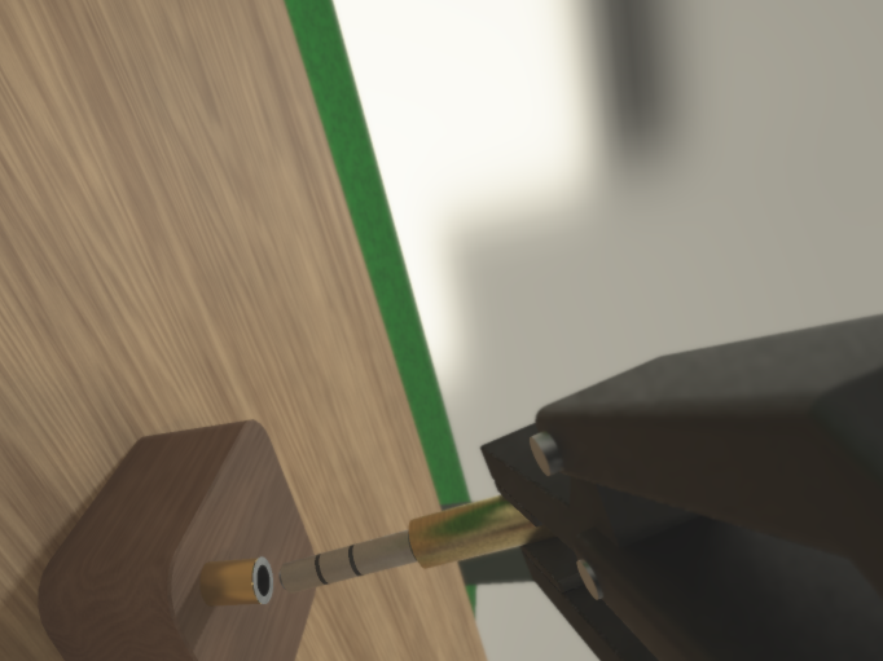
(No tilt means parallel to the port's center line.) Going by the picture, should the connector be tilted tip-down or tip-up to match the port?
tip-up
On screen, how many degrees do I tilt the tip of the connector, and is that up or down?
9°, up
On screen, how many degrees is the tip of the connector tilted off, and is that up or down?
9°, down
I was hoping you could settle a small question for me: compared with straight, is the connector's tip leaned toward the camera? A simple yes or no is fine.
No
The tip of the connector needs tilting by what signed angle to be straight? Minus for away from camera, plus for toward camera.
+6°
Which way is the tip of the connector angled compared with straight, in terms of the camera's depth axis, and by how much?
Away from the camera, 6°
